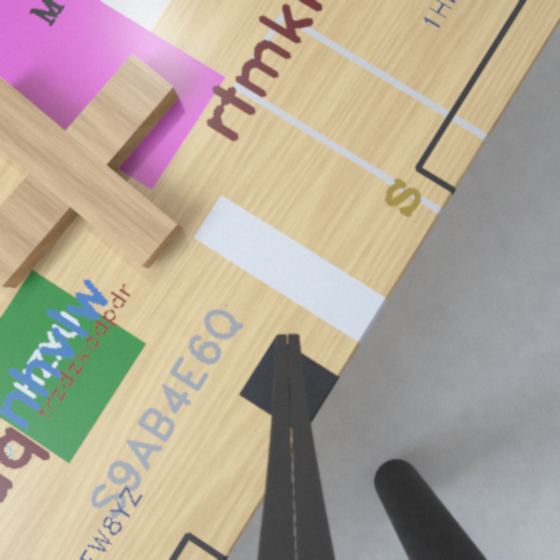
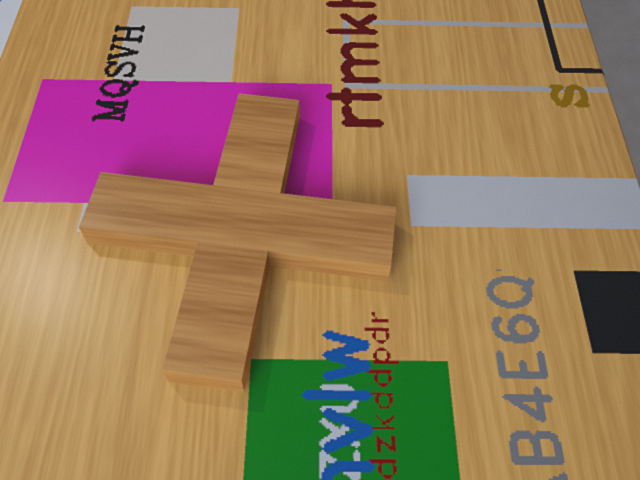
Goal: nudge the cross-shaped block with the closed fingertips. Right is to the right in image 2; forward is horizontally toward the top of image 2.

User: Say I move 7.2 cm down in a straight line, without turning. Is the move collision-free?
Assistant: No.
